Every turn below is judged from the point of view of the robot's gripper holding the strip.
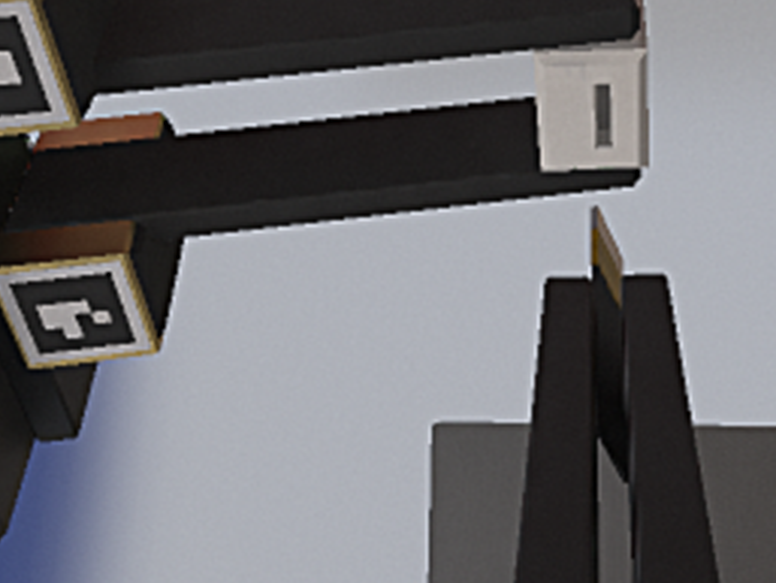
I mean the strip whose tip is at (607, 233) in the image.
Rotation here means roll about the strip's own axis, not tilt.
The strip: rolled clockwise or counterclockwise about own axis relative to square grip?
Counterclockwise
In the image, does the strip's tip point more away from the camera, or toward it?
Away
